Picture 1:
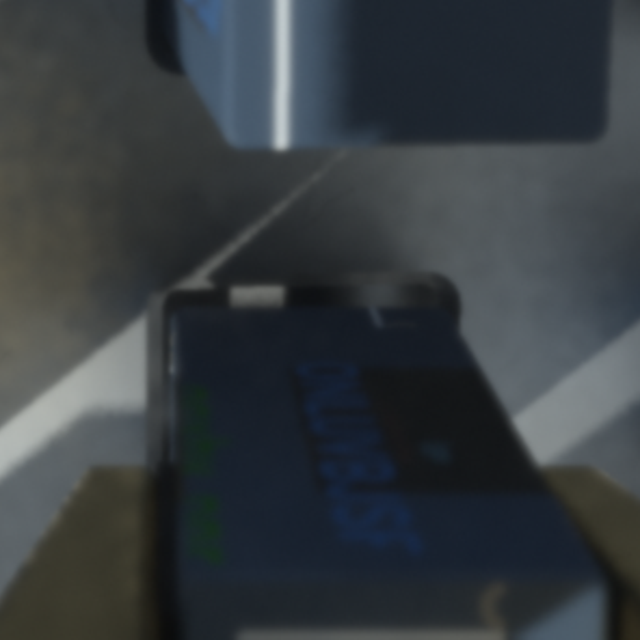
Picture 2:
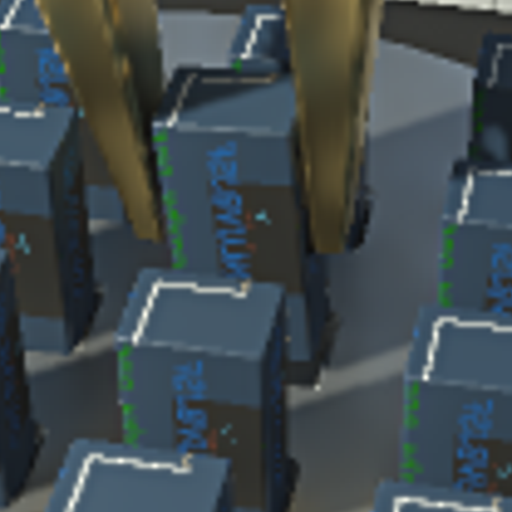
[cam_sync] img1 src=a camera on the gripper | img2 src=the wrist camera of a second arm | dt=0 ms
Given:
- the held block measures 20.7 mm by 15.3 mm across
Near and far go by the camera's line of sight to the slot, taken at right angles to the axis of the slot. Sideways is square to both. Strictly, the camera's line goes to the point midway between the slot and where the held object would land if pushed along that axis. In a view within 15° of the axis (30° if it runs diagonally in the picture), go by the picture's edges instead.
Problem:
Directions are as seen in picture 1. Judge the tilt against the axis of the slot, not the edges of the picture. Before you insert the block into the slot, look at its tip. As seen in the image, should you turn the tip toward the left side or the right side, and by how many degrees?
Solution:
The left side, 4 degrees

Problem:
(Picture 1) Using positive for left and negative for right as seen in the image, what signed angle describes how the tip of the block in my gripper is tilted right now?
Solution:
-4°
